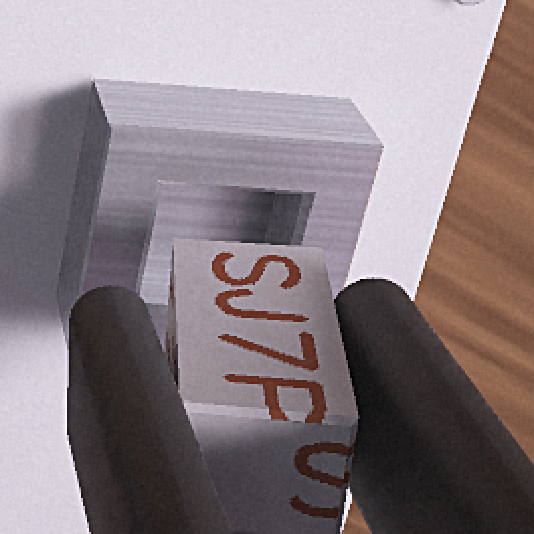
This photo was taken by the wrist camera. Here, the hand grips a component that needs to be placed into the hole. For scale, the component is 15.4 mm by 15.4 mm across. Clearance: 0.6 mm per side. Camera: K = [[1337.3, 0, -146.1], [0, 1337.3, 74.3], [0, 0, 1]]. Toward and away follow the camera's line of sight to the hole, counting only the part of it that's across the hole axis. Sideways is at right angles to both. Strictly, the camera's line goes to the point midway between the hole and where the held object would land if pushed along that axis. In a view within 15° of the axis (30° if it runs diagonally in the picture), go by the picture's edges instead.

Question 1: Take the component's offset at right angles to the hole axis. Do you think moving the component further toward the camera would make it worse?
Yes
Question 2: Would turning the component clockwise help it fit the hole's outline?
Yes.
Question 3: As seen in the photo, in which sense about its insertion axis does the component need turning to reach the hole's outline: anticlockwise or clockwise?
clockwise
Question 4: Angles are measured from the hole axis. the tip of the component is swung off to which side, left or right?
right
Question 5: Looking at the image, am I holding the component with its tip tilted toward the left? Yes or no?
No
